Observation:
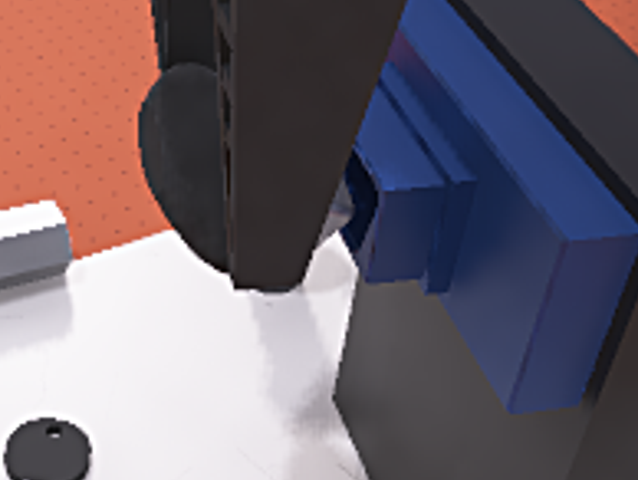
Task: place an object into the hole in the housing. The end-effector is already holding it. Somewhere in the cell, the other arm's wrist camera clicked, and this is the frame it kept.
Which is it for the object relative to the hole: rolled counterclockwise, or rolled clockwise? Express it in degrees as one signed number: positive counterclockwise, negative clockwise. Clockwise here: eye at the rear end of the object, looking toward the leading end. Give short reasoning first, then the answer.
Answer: Across its leading end, its midline runs from [298, 214] to [336, 158]
Matched to the hole, that would run from [299, 217] to [334, 155]
So it's rolled about 7° clockwise
So: -7
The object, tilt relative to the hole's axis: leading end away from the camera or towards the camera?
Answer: Away
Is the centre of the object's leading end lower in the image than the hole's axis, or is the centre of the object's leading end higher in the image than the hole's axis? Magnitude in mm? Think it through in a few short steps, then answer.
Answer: Leading end at [316, 187], hole at [341, 180]
Gap along the axis ≈ 3.9 mm
Pushed straight in, it lands at [337, 185]
Its miss has a component of 4.5 px down in the image
Scale that way ≈ 5.69 px/mm
Offset = 4.5 / 5.69 = 0.8 mm
So: 0.8 mm lower
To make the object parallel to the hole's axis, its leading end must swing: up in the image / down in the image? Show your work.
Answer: Leading end at [316, 187]
30 mm back along its center line: [162, 150]
If it were straight, that would be at [150, 202]
The difference has a component of 50.2 px up in the image
At about 5.91 px/mm, that's 50.2 / 5.91 = 8.5 mm
Its rear end leans asin(8.5 / 30) = 16° that way, so its leading end points down in the image
So: Up
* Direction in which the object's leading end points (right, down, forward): [0.91, 0.20, 0.36]
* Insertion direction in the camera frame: [0.98, -0.09, 0.18]
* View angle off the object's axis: 61°
